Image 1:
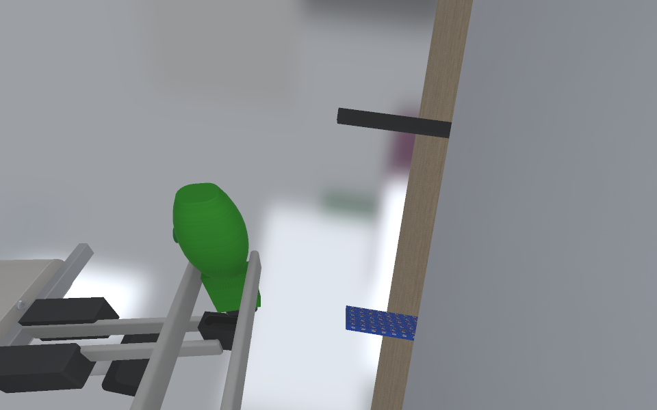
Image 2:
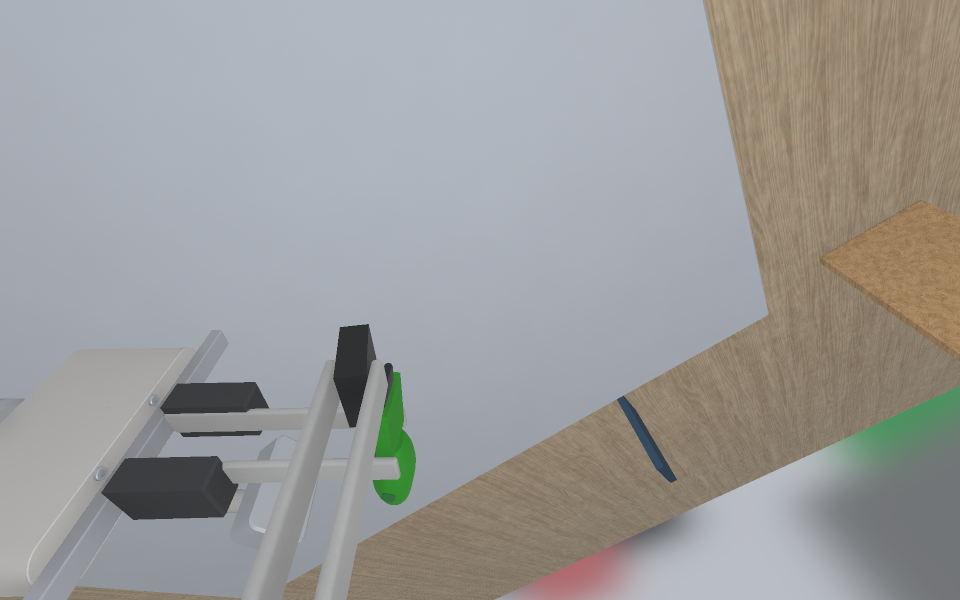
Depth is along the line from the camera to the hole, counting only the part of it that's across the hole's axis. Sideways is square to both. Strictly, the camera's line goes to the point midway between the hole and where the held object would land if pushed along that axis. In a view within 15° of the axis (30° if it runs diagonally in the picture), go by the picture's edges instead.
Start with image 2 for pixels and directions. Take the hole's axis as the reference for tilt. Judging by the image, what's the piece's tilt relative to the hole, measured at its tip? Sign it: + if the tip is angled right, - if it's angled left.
3°
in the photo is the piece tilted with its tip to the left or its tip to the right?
right
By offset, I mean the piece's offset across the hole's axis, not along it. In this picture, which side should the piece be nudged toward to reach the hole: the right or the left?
It should be nudged toward the left.
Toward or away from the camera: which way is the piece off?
Away from the camera
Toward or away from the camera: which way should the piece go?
Toward the camera
